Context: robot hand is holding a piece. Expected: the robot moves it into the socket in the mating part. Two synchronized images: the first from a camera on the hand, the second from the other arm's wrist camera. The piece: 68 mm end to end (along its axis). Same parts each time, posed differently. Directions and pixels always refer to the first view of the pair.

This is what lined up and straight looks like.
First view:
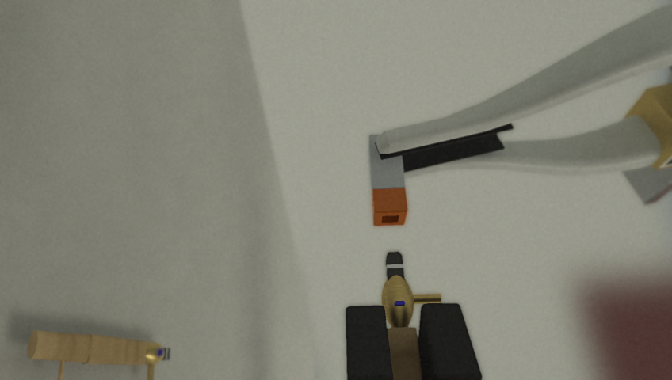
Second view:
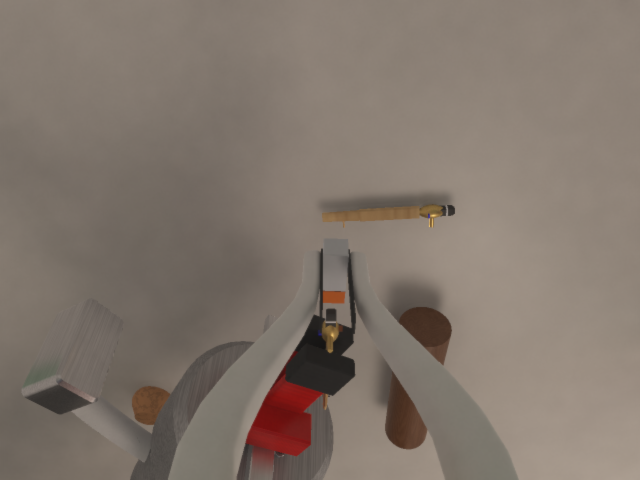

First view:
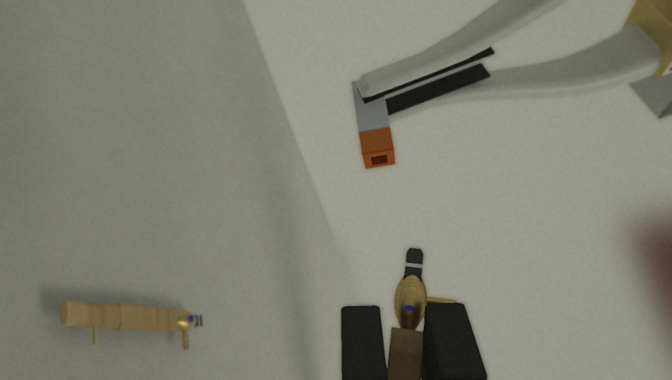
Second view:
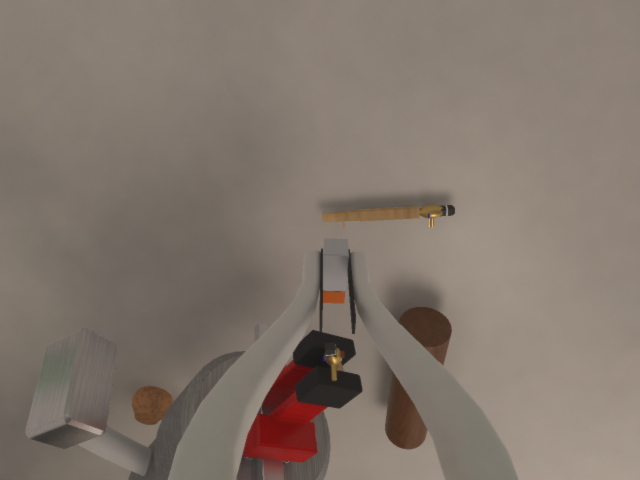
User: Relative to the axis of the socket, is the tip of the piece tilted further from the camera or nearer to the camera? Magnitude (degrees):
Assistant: 11° nearer

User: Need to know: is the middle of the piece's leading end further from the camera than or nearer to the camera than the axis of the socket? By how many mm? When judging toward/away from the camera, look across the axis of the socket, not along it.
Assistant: 0.0 mm

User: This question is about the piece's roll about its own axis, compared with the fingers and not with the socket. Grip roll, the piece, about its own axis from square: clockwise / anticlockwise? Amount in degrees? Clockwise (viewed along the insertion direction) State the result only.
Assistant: 7° anticlockwise

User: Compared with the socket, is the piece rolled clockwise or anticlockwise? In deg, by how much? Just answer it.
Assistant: 1° clockwise
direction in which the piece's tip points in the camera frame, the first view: [0.14, -0.96, 0.25]

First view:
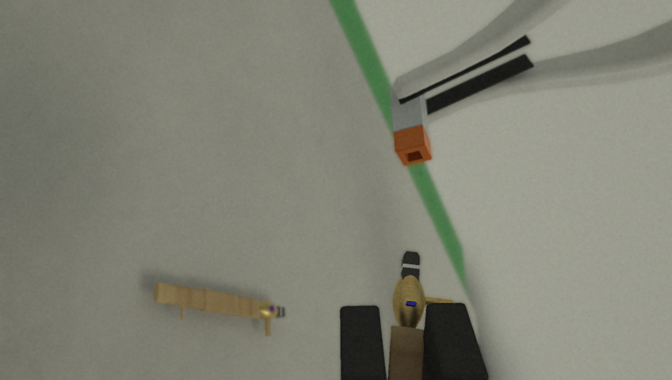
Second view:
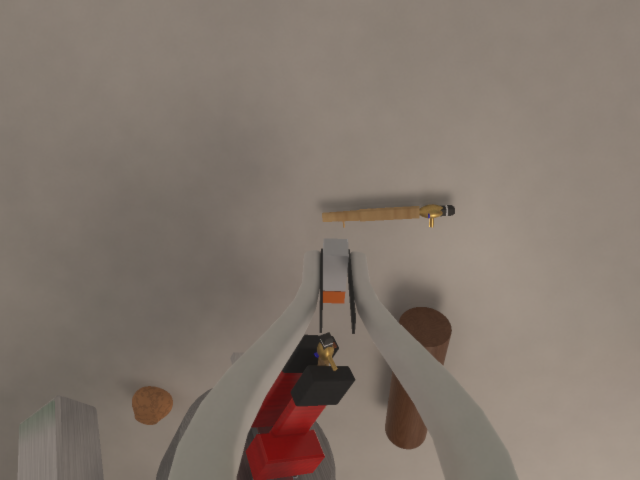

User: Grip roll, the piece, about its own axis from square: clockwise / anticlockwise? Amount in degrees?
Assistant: 3° clockwise

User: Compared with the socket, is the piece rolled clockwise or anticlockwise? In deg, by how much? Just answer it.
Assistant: 25° clockwise
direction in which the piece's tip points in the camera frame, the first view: [0.13, -0.86, 0.49]
